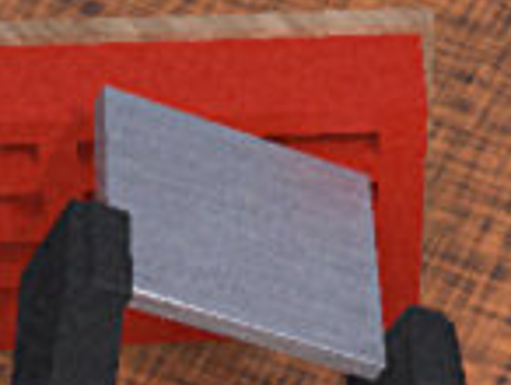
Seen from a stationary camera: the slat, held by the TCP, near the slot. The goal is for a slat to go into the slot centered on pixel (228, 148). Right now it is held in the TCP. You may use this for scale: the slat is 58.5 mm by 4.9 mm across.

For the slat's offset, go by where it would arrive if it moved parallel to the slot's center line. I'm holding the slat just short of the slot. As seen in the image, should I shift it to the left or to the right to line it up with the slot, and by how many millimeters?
To the left, 1 mm

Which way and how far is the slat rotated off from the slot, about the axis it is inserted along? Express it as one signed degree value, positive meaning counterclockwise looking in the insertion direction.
-29.1°

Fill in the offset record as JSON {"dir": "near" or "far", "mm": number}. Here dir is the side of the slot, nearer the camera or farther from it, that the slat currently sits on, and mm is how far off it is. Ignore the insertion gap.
{"dir": "near", "mm": 9}
